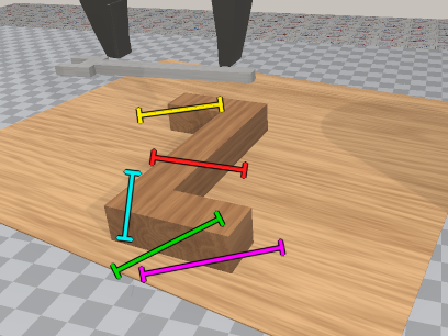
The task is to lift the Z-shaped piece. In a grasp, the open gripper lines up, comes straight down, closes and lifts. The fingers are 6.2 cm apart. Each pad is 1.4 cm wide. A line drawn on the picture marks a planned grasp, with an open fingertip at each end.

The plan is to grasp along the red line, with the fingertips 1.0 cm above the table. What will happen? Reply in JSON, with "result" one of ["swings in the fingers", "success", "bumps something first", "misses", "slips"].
{"result": "success"}
